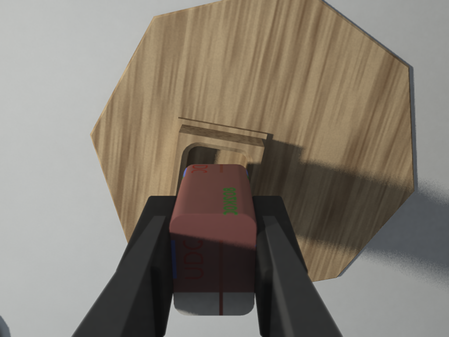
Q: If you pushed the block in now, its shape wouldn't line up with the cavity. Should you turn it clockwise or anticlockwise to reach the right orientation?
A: Turn it clockwise.
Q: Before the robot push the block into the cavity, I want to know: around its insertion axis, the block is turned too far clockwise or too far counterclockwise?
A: Too far counterclockwise
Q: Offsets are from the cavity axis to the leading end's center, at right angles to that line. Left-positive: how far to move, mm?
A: 1.7 mm
